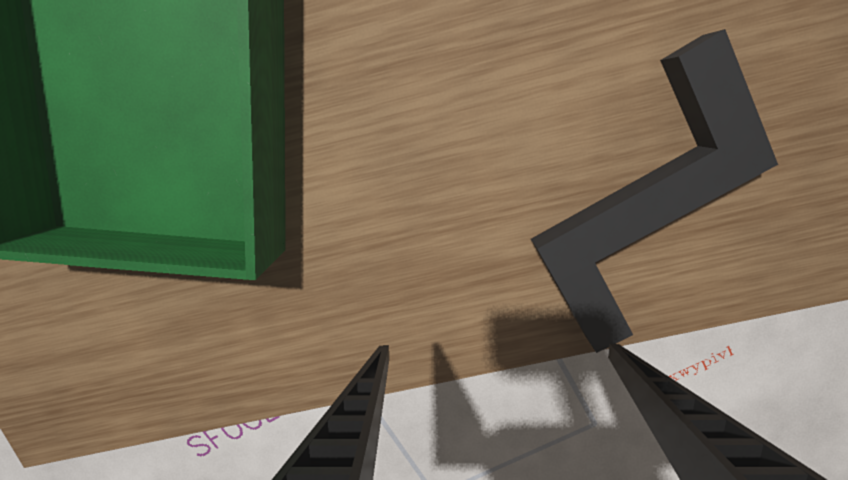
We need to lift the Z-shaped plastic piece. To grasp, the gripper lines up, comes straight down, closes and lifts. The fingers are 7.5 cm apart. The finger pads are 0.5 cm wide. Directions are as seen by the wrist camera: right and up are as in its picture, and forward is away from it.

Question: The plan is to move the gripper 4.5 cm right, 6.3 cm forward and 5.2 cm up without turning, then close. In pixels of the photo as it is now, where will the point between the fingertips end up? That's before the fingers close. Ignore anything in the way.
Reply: (569, 211)

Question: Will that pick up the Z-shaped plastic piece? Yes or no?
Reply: No
